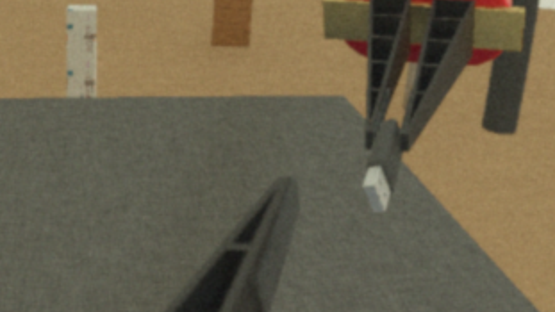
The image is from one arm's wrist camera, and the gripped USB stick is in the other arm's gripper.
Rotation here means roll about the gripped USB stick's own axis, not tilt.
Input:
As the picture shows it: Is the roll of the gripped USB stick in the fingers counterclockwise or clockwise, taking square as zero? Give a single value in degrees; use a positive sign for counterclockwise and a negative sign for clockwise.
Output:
18
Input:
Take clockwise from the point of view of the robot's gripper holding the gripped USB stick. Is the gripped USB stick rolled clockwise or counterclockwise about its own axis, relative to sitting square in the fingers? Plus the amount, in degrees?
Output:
18° clockwise
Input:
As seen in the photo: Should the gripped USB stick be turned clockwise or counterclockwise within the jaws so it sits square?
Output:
Clockwise
